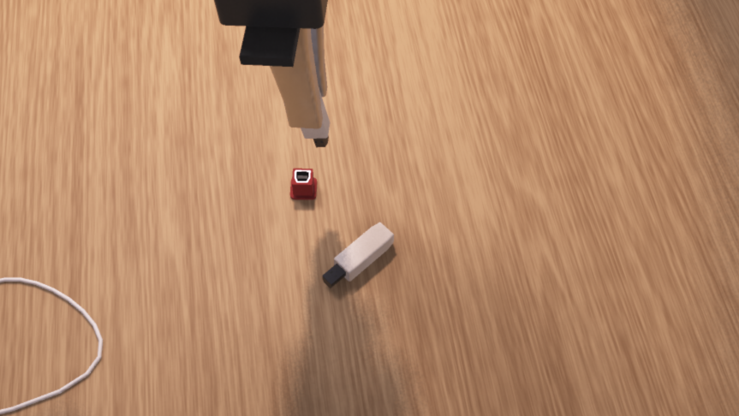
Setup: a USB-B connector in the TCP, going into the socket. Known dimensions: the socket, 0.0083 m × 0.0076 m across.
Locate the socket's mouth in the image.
(302, 176)

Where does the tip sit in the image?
(321, 142)

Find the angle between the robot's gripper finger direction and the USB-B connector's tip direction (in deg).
7°

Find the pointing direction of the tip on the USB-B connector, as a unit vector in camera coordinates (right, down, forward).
[0.19, 0.51, 0.84]

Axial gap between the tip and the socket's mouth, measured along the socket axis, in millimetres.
36 mm

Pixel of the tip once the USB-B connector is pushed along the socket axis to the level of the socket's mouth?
(323, 175)

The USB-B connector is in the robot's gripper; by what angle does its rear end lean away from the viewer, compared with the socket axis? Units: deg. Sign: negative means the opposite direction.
2

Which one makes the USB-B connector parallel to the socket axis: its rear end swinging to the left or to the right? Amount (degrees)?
right, 10°

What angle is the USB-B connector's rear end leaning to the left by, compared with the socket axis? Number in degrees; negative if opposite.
10
